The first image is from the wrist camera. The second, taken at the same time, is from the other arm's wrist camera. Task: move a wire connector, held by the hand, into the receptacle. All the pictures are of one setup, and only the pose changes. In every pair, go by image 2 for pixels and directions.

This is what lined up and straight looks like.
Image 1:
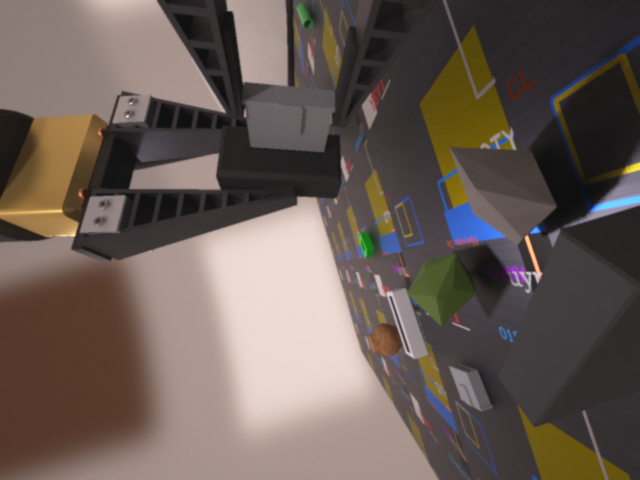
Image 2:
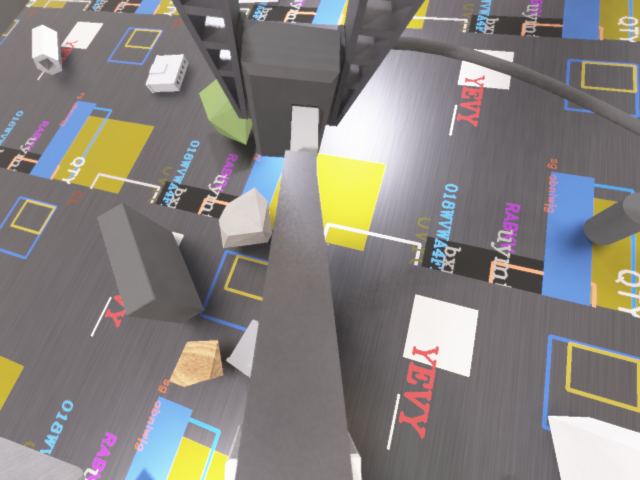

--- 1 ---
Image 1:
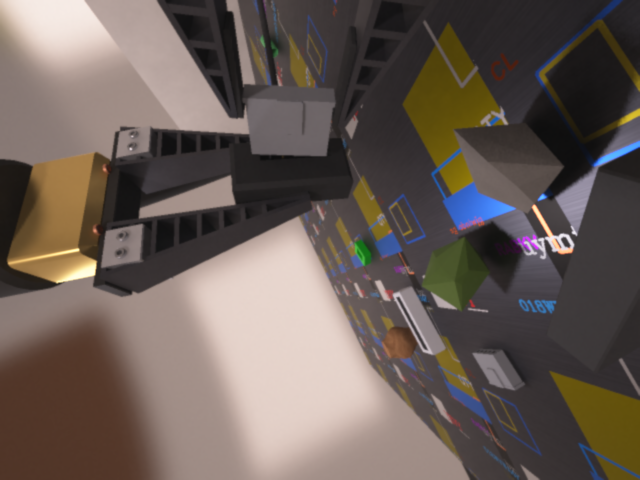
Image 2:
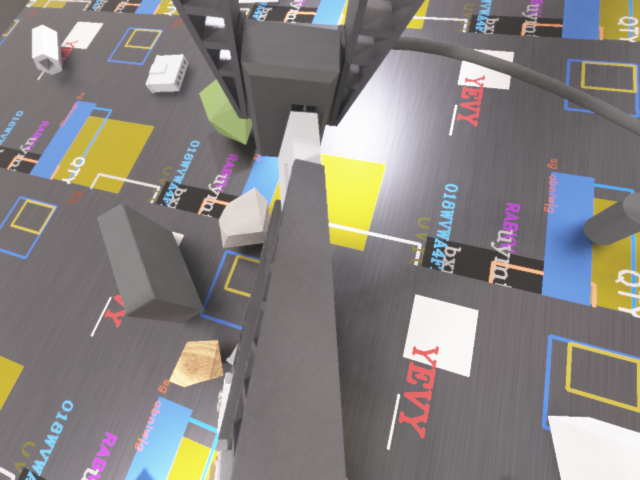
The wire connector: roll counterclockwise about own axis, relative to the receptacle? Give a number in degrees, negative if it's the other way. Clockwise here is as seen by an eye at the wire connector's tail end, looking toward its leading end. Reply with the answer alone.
-8
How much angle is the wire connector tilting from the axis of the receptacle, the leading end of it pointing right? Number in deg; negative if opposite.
-6
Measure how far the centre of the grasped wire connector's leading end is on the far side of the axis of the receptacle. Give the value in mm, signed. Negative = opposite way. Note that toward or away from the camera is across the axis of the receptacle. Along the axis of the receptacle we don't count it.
-3.3
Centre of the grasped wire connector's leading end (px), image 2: [295, 138]

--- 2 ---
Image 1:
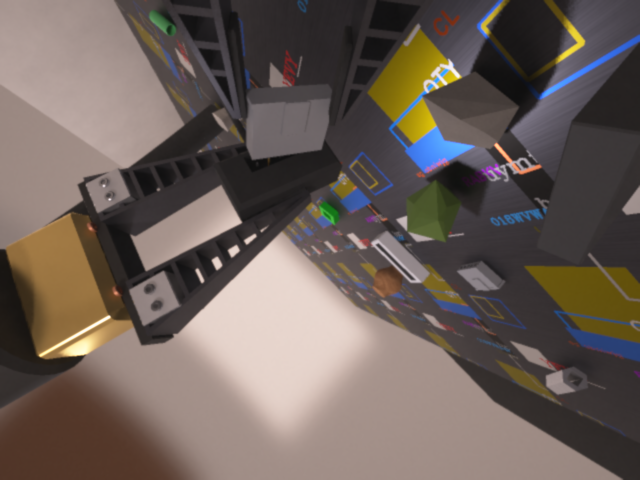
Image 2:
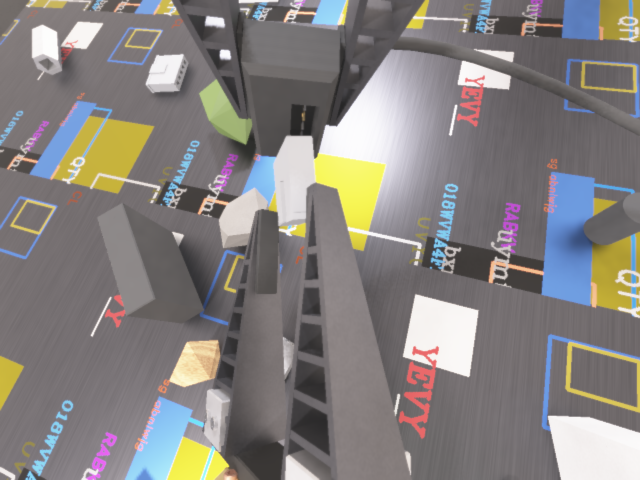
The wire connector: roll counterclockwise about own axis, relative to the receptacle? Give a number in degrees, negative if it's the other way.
-9
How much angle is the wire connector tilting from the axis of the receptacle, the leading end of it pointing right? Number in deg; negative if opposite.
-7
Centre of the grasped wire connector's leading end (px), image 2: [290, 151]

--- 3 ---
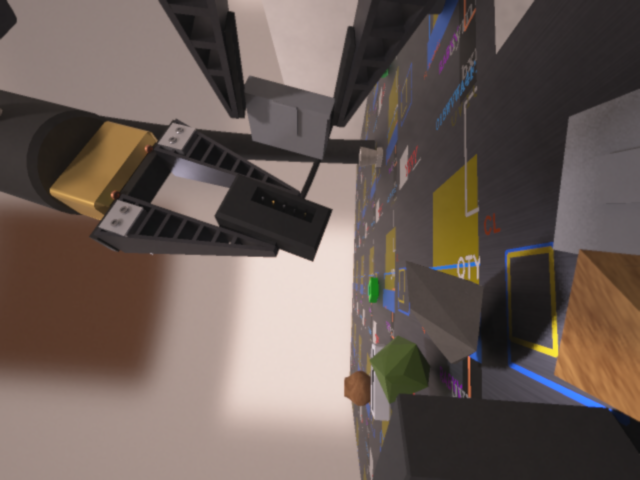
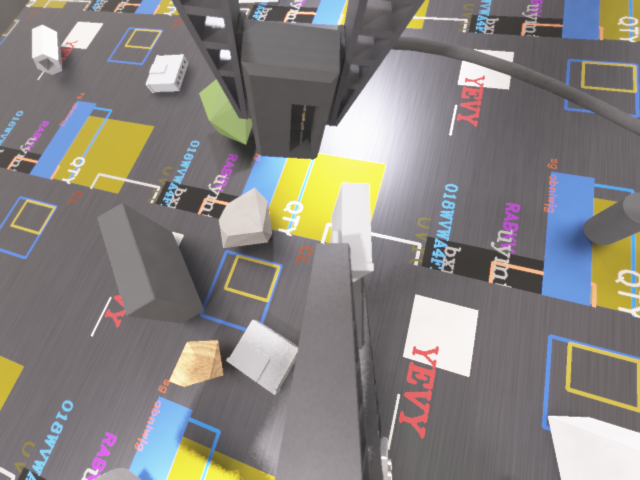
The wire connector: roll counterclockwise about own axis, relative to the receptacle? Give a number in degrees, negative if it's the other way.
4
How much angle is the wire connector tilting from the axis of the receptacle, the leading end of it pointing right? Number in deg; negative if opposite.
-1
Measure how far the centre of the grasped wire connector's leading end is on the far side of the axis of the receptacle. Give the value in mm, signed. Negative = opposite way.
-1.8
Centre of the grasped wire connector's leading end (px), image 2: [347, 201]
